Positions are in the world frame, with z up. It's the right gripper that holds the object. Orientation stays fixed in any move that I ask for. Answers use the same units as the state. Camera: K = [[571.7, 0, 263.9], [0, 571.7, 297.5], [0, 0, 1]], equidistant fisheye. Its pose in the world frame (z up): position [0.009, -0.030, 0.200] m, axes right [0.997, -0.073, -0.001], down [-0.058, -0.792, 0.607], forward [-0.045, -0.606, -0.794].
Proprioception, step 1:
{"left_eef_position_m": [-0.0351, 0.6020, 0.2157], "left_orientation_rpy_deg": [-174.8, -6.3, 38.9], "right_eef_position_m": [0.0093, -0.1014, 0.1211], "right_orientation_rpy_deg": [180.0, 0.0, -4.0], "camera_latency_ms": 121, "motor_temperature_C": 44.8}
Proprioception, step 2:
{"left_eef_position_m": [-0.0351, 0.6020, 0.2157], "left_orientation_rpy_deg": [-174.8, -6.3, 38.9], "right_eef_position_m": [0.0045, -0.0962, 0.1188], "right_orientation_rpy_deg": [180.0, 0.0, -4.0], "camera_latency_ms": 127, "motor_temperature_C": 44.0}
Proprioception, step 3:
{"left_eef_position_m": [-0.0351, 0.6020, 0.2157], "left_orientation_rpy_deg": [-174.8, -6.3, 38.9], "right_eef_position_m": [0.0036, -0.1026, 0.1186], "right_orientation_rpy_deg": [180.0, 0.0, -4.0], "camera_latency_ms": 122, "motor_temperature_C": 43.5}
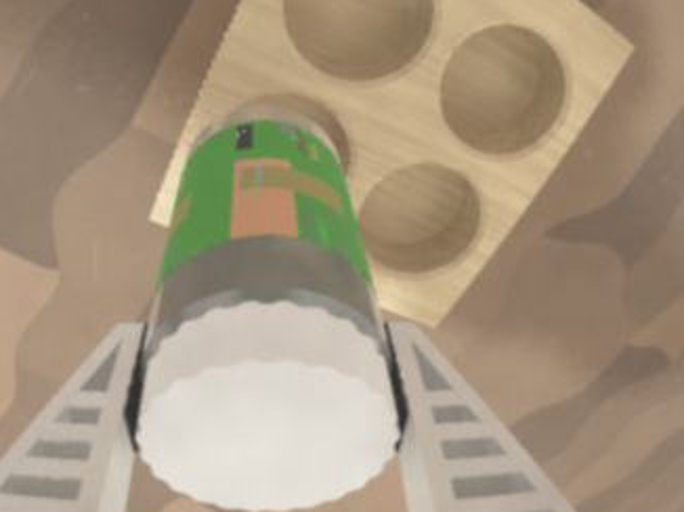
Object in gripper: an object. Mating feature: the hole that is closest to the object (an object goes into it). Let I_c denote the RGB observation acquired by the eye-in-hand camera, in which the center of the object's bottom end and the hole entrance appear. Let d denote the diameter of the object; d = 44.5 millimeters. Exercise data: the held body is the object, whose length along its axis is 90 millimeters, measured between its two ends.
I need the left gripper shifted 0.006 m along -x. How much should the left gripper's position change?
[-0.0060, 0.0000, 0.0000]
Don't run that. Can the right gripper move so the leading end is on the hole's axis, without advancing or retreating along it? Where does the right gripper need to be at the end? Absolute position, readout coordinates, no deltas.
[0.0092, -0.1109, 0.1186]
